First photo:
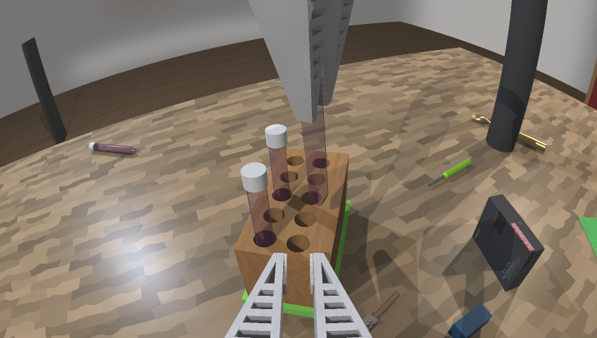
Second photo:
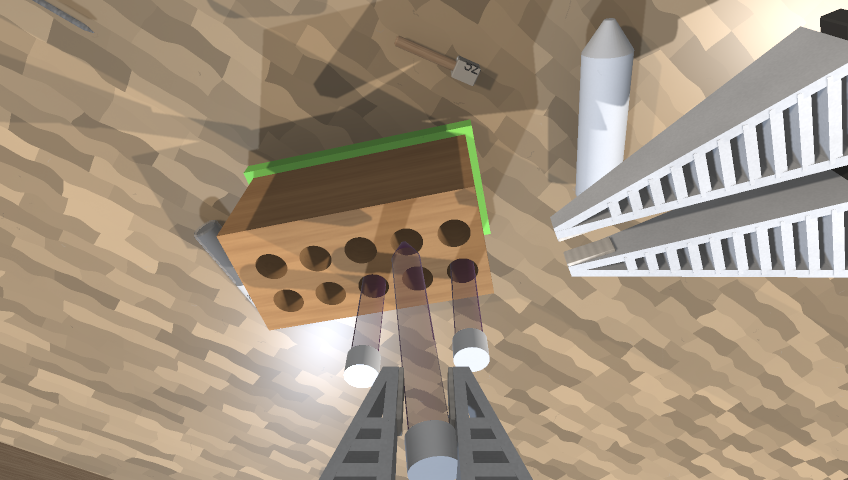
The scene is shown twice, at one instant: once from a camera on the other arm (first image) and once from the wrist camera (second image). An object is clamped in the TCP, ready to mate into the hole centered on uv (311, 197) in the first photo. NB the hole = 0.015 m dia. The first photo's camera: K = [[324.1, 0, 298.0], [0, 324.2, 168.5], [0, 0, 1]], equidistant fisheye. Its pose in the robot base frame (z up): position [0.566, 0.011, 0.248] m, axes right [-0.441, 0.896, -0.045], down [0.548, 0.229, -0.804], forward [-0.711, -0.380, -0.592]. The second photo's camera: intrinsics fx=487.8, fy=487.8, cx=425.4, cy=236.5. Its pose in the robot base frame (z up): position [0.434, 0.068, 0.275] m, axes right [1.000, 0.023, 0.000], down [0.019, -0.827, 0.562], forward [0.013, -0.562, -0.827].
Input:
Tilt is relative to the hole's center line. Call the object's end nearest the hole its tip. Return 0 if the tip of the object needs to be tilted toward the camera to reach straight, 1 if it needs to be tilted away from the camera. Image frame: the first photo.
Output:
0

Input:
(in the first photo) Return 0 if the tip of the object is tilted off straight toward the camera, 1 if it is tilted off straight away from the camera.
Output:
1

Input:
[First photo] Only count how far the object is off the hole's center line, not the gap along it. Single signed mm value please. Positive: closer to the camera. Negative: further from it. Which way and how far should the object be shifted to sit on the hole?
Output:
-25.4

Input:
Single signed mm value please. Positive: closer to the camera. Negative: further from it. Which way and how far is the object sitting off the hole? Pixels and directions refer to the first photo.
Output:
25.4
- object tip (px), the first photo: (319, 204)
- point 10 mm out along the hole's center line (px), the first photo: (311, 187)
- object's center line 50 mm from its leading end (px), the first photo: (314, 141)
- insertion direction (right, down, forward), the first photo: [0.05, 0.80, 0.59]
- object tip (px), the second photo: (404, 244)
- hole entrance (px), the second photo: (360, 250)
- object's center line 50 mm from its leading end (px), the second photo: (415, 330)
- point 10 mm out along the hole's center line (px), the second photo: (358, 263)
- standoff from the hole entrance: 0.0166 m
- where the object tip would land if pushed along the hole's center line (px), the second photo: (405, 222)
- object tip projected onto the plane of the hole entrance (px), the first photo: (319, 222)

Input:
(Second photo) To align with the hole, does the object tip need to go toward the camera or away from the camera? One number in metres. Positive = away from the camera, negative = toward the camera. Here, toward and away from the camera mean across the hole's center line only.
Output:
0.0183

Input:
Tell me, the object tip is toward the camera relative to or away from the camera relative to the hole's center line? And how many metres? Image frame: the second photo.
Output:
toward, 0.0183 m
